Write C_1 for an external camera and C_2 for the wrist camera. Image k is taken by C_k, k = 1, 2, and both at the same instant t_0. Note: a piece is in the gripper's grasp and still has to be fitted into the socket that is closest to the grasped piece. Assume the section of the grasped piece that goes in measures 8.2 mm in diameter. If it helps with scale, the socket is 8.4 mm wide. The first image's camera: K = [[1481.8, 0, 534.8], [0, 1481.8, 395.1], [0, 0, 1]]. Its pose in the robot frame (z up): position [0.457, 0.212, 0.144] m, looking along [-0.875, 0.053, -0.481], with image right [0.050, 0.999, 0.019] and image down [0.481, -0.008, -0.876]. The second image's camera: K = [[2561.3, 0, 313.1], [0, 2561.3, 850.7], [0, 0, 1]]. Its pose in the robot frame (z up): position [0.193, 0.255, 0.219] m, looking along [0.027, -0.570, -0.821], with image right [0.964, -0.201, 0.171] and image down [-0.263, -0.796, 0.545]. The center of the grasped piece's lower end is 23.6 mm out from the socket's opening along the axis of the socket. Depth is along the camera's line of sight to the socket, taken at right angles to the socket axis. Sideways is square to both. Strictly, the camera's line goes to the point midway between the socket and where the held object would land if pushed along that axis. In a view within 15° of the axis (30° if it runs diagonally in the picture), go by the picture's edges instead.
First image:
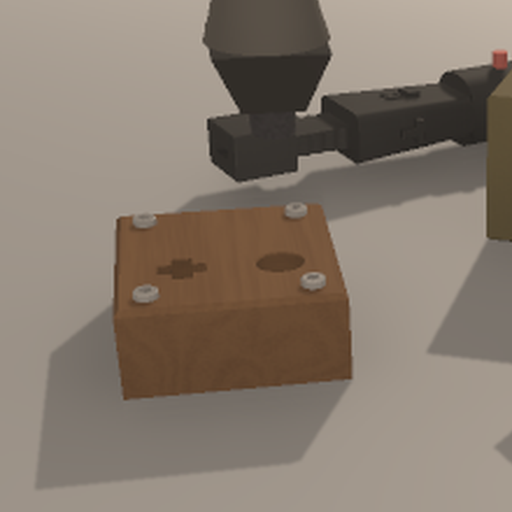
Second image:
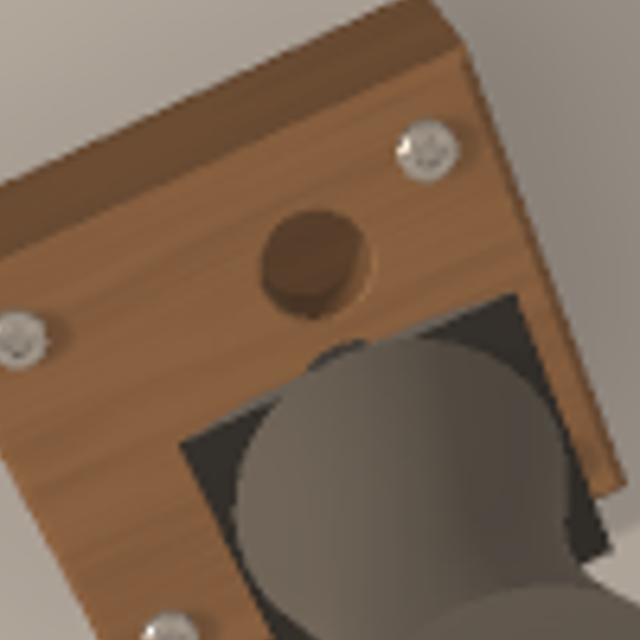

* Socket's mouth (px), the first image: (279, 261)
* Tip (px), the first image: (273, 132)
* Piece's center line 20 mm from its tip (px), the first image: (265, 16)
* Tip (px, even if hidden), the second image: (354, 395)
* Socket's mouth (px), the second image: (317, 267)
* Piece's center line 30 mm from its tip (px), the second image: (449, 601)
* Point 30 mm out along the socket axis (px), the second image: (396, 430)
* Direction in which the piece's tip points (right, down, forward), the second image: [-0.17, -0.54, 0.82]
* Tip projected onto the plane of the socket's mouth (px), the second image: (296, 270)
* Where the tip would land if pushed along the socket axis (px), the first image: (281, 258)
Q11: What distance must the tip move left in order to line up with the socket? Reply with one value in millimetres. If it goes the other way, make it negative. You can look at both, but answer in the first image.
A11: 0
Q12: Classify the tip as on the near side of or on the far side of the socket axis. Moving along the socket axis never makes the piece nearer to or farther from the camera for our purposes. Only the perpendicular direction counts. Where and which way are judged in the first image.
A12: Far side
